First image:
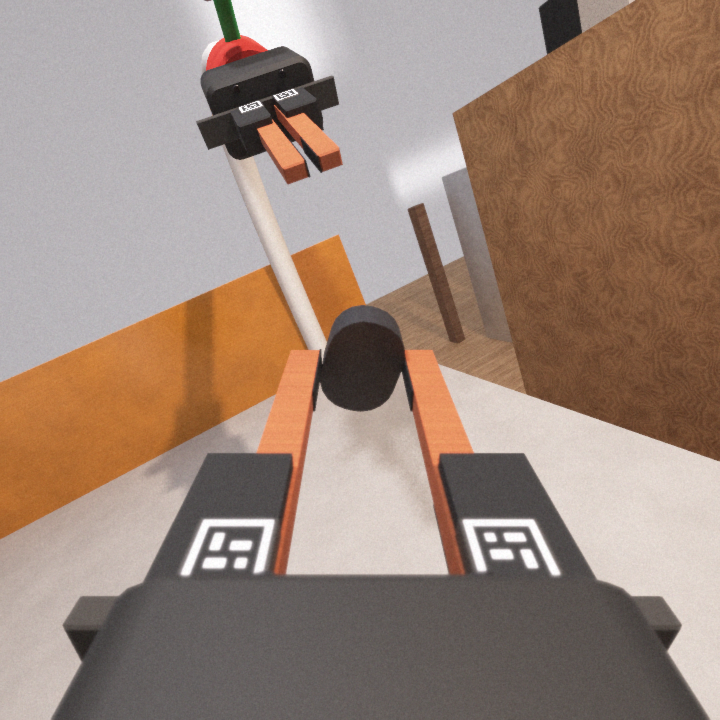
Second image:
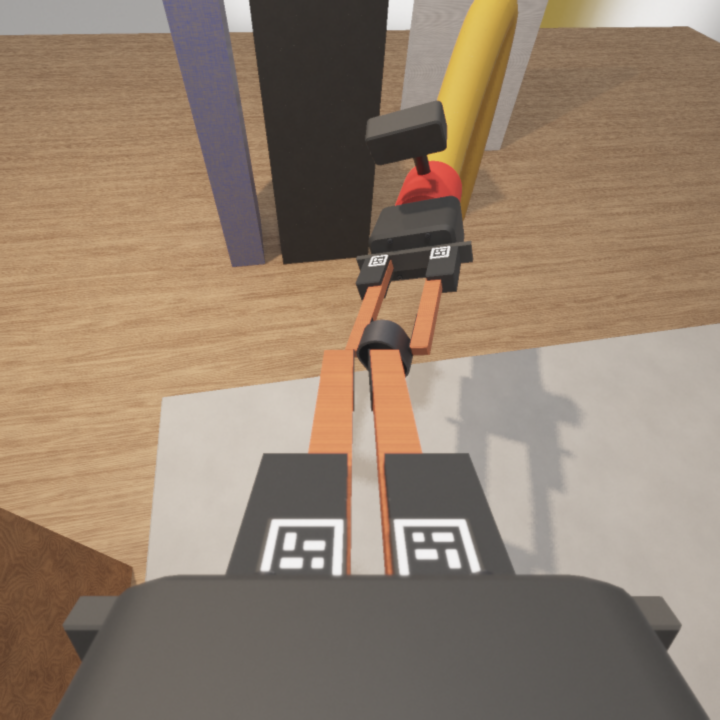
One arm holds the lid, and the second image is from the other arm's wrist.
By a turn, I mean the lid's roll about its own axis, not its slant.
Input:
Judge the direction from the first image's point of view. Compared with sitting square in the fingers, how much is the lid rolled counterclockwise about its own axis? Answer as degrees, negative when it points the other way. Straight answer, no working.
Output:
-17
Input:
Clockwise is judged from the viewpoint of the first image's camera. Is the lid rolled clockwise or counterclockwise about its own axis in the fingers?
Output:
Clockwise
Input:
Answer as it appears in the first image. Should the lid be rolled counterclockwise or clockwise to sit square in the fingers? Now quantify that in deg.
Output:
Counterclockwise, 17°
